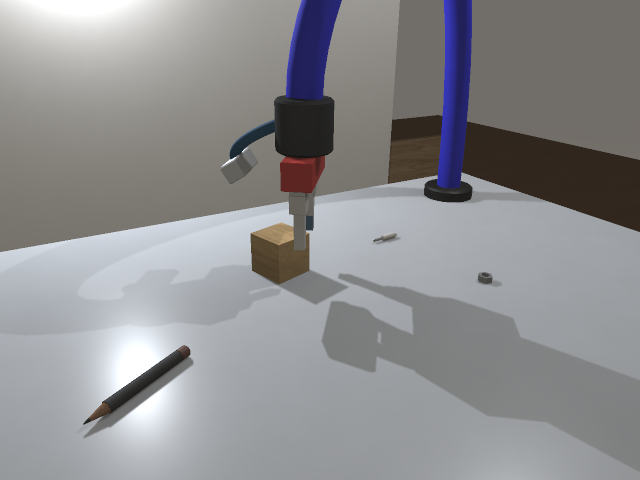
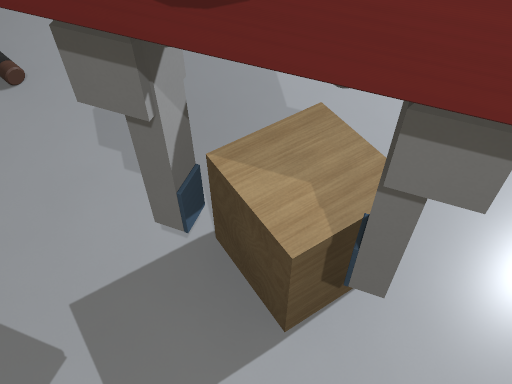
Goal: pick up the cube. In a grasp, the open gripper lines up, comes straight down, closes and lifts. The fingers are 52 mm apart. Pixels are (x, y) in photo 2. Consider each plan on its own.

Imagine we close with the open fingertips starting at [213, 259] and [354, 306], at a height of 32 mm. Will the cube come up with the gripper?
No.

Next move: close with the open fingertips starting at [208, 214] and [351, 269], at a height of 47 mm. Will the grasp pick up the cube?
No
